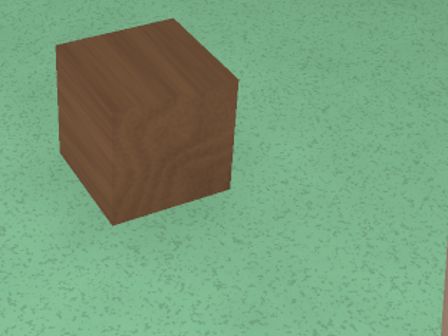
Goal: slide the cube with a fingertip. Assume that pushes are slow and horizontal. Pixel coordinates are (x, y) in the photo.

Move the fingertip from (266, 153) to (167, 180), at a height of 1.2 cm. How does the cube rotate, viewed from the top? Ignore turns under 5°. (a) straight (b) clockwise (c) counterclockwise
b
